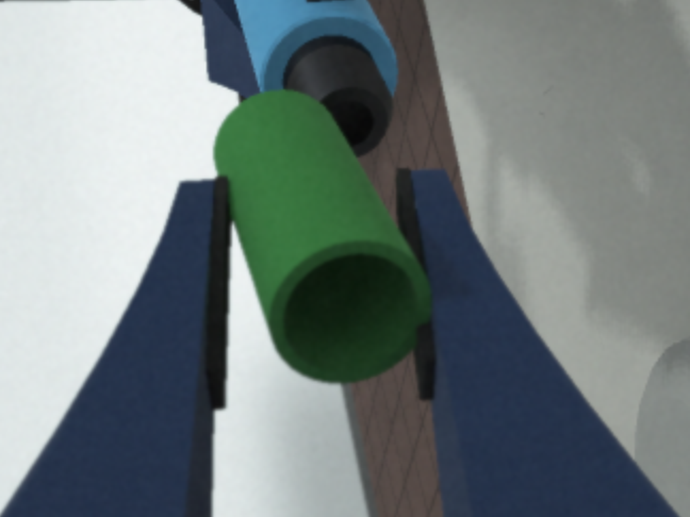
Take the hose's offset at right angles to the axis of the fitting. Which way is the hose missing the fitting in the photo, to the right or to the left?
It's missing it to the left.
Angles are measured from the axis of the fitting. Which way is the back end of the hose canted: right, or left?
It's canted right.
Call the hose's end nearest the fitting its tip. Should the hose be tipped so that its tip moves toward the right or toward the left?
Its tip should move toward the right.
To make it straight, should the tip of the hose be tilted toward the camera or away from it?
The tip should be tilted 3° toward the camera.
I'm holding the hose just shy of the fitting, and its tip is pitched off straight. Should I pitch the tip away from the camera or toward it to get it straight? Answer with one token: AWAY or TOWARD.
TOWARD
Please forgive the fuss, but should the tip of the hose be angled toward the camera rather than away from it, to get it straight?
Yes
